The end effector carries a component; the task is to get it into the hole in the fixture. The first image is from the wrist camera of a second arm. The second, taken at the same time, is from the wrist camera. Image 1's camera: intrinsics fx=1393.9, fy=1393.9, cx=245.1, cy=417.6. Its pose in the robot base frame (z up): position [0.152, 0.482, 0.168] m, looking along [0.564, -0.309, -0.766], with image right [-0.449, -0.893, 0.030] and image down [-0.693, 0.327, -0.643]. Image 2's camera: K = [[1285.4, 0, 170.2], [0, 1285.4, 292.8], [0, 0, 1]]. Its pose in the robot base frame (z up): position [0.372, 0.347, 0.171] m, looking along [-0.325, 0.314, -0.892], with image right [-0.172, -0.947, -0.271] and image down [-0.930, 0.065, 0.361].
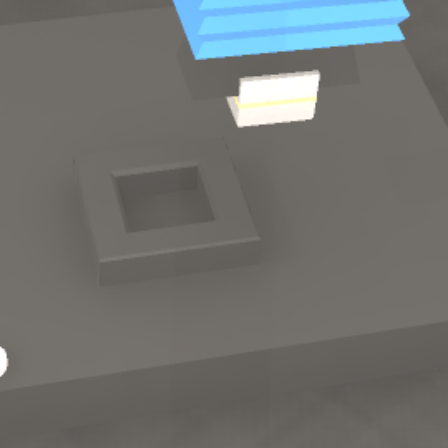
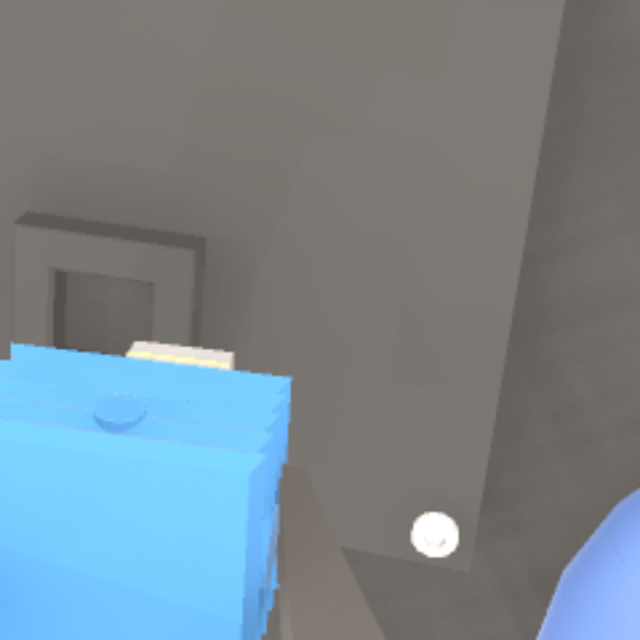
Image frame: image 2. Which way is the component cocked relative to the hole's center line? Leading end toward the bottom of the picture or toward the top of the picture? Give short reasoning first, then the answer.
Leading end at [184, 388]
30 mm back along its center line: [120, 521]
If it were straight, that would be at [107, 512]
The difference has a component of 7.2 px toward the bottom of the picture
At about 8.34 px/mm, that's 7.2 / 8.34 = 0.9 mm
Its tail end leans asin(0.9 / 30) = 2° that way, so its leading end points toward the top of the picture
Final answer: up
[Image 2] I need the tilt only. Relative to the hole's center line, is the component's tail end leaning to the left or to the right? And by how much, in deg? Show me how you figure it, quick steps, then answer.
Leading end at [184, 388]
30 mm back along its center line: [120, 521]
If it were straight, that would be at [107, 512]
The difference has a component of 12.7 px to the right
At about 9.32 px/mm, that's 12.7 / 9.32 = 1.4 mm
Its tail end leans asin(1.4 / 30) = 3° that way, so its leading end points to the left
Final answer: 3 deg right
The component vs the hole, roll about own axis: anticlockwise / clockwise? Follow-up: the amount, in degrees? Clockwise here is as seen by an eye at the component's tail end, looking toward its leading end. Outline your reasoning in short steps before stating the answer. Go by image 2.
Across its leading end, its midline runs from [138, 382] to [230, 394]
Matched to the hole, that would run from [138, 381] to [230, 395]
So it's rolled about 1° anticlockwise
Final answer: 1 deg anticlockwise
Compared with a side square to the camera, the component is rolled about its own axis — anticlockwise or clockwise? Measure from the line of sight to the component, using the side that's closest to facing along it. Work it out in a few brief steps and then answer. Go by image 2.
Across its leading end, its midline runs from [138, 382] to [230, 394]
Square to the camera, that would run from [141, 368] to [226, 408]
So it's rolled about 21° anticlockwise
Final answer: anticlockwise
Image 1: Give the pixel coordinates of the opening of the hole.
[164, 195]
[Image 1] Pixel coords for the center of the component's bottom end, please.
[264, 99]
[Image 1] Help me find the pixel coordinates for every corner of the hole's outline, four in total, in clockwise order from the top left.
[114, 173], [197, 162], [215, 217], [130, 229]
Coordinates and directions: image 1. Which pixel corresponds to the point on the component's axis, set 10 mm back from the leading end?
[270, 46]
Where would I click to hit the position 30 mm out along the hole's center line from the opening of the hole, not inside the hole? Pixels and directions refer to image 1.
[161, 38]
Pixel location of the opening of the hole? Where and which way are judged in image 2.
[99, 325]
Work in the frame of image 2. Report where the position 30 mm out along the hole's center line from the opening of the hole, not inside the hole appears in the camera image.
[17, 423]
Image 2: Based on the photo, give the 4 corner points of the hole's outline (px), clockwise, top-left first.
[52, 271], [149, 286], [145, 379], [51, 363]
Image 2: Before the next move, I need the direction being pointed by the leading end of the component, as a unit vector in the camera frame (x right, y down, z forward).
[0.23, -0.39, 0.89]
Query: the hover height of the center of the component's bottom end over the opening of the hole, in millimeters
15.9
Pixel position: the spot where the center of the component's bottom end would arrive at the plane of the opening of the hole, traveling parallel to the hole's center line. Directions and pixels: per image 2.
[214, 338]
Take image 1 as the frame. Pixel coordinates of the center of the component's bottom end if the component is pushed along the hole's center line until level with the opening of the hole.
[260, 178]
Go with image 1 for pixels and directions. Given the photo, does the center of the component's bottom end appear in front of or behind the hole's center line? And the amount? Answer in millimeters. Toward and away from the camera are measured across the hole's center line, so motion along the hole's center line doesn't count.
4.7 mm behind
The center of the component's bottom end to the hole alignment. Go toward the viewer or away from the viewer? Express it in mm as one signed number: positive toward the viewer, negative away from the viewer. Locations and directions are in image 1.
4.7
